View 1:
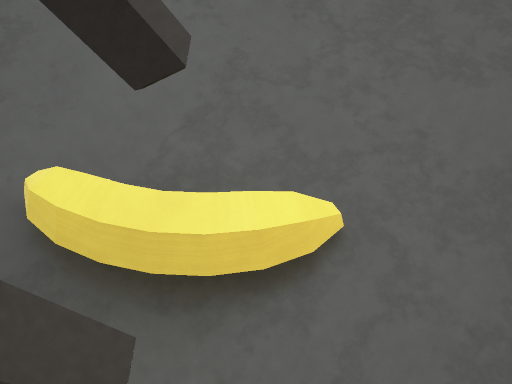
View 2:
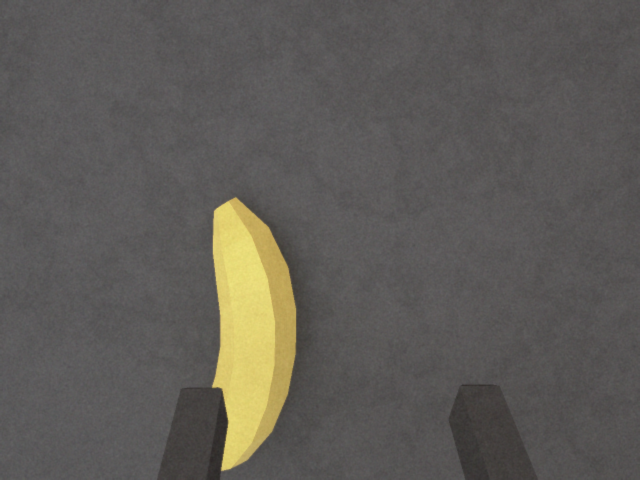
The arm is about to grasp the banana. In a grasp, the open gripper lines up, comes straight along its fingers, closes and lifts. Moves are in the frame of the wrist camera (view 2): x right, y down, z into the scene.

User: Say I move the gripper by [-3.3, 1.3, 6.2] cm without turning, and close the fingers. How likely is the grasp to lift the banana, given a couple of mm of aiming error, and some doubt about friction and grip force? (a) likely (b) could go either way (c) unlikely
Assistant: b
